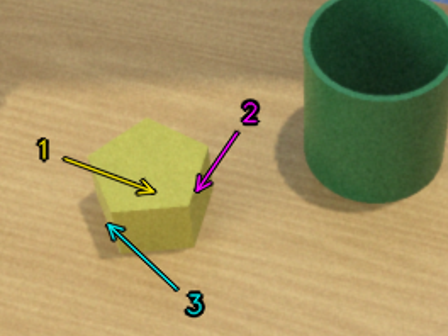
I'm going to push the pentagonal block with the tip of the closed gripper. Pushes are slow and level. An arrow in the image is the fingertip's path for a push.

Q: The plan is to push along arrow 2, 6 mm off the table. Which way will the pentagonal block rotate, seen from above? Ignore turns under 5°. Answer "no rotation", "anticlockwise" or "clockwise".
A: clockwise
